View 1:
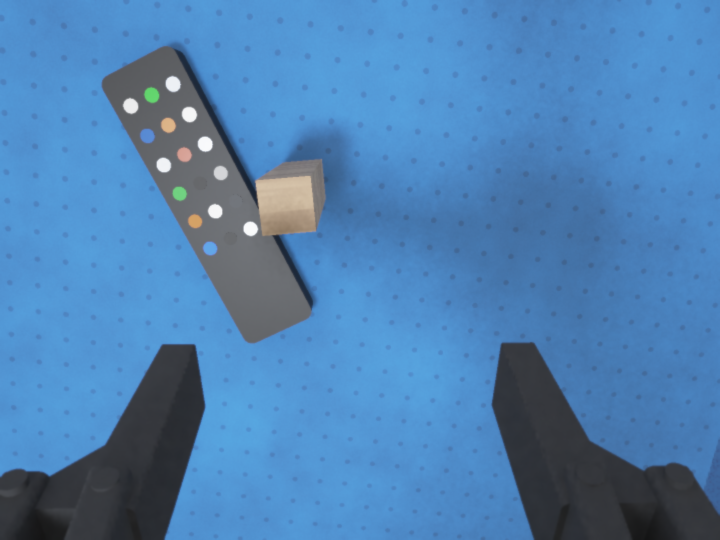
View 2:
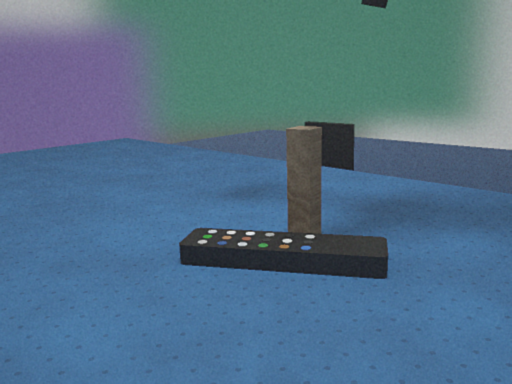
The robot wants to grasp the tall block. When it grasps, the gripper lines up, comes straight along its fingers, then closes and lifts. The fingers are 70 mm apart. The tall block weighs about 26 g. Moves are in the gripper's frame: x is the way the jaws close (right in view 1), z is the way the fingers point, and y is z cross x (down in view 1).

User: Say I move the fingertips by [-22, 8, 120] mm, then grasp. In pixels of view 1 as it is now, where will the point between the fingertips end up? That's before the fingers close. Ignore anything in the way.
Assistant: [295, 206]

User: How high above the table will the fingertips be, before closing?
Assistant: 74 mm

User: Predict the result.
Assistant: It's held firmly, and lifts cleanly.

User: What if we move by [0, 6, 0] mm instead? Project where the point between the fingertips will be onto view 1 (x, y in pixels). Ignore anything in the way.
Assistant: [349, 396]

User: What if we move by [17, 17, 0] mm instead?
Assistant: [416, 428]
